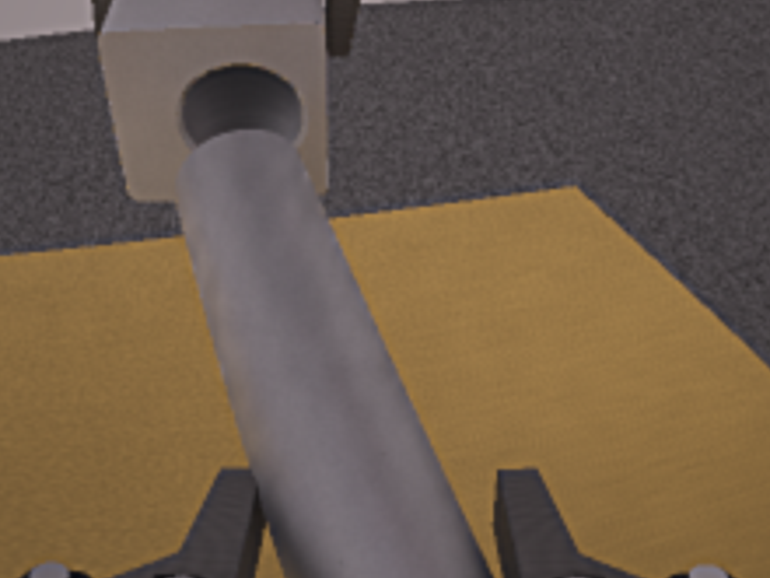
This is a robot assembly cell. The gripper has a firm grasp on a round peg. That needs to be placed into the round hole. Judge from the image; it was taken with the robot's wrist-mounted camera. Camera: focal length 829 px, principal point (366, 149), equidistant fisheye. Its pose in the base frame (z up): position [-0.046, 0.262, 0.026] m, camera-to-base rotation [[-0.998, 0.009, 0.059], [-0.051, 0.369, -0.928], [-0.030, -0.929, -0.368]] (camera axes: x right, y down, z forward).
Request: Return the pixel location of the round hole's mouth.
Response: (242, 119)

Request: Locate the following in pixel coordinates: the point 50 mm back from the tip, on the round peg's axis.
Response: (313, 389)

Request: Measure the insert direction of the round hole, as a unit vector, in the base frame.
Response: [0.12, -0.95, 0.29]

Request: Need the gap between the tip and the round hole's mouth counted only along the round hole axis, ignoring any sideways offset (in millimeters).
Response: 19 mm

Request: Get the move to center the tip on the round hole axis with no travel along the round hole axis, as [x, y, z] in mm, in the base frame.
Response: [0.0, 0.0, 0.0]

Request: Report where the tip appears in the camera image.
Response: (238, 178)

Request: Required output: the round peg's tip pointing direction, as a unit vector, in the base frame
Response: [0.37, -0.88, 0.31]

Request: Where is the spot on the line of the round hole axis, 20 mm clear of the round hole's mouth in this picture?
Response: (237, 182)

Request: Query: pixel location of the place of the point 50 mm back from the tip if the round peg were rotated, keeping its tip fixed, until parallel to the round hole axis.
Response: (226, 396)

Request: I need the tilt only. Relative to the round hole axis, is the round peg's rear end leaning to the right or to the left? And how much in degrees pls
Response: Right, 15°

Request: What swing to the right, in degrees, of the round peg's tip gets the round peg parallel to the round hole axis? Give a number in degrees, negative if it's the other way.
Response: 15

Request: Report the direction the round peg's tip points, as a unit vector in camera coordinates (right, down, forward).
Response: [-0.33, -0.61, 0.72]

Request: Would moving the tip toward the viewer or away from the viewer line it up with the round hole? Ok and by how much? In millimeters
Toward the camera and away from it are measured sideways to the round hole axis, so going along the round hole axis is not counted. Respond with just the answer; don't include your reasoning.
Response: 0 mm

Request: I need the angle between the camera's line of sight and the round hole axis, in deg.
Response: 36°
